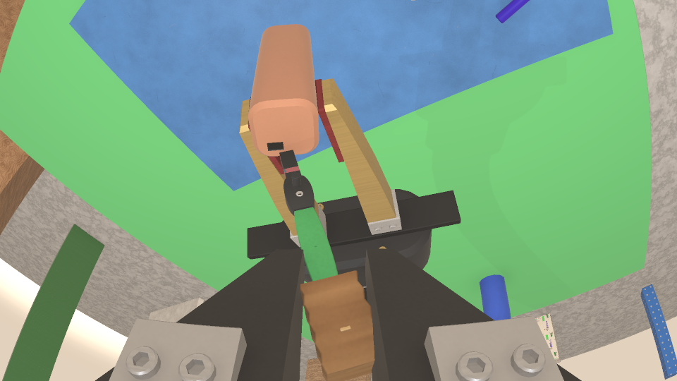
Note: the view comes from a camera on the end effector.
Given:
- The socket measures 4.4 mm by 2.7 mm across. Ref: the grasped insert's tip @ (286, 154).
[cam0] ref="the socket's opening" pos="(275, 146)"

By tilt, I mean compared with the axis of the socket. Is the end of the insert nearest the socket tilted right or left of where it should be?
left
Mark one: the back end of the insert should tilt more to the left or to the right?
left
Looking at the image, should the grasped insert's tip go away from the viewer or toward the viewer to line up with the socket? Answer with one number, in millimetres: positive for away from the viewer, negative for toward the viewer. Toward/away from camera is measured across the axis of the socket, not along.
-1.6
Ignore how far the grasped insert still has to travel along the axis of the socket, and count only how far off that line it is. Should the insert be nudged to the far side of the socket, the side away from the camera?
No
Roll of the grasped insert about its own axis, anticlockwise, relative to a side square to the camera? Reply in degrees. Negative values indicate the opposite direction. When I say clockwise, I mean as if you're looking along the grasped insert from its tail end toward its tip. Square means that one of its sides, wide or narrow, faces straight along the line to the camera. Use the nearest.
-7
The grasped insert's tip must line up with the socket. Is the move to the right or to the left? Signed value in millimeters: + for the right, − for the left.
-3.3
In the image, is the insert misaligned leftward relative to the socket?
No
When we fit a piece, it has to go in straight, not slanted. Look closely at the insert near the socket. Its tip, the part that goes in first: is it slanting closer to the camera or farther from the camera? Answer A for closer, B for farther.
B
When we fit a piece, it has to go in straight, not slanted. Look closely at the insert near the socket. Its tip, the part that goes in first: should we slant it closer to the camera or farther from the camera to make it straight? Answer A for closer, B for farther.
A
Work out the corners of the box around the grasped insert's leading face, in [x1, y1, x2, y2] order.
[279, 149, 293, 158]
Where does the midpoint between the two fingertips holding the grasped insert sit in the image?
(334, 259)
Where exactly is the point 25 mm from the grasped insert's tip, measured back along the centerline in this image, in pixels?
(305, 216)
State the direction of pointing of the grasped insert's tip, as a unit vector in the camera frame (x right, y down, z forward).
[-0.29, -0.69, 0.67]
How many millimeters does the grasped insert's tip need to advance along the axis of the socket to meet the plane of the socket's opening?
1.5 mm
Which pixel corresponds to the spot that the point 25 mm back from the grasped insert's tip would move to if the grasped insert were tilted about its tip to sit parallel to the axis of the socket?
(286, 221)
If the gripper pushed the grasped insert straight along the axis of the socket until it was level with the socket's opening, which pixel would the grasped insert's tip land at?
(286, 150)
